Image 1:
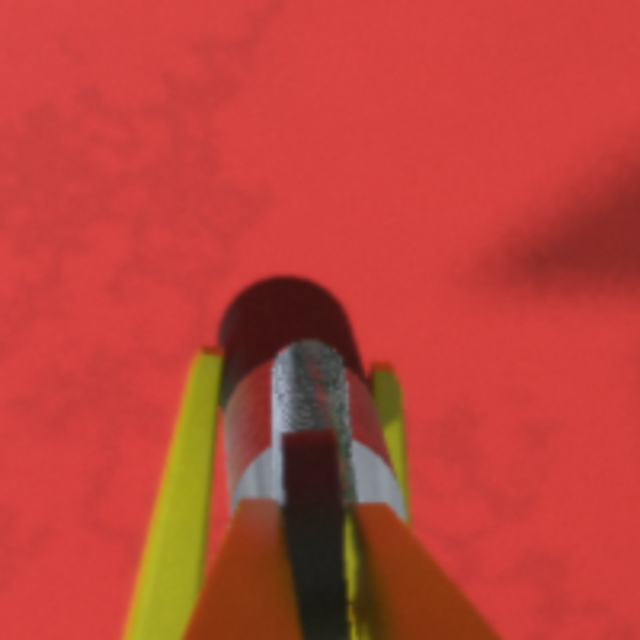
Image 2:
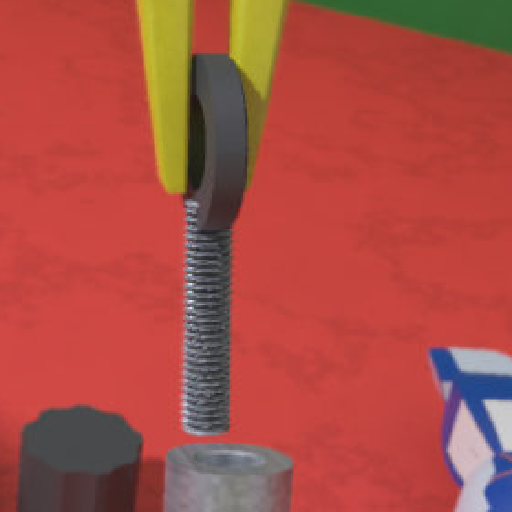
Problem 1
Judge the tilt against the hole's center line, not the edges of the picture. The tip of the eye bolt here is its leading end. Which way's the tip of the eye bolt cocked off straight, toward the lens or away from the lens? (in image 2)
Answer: Away
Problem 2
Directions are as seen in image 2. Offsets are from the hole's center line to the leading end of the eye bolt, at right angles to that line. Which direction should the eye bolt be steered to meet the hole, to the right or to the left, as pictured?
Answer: It should be steered to the right.
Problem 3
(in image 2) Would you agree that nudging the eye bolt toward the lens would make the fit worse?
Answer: No
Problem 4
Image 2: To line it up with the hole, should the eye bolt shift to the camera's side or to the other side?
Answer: the camera's side
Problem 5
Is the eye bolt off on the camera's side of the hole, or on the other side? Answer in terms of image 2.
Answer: the other side
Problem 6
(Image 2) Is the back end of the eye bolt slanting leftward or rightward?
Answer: It slants leftward.
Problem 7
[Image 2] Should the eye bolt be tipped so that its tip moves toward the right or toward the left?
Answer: Its tip should move toward the left.
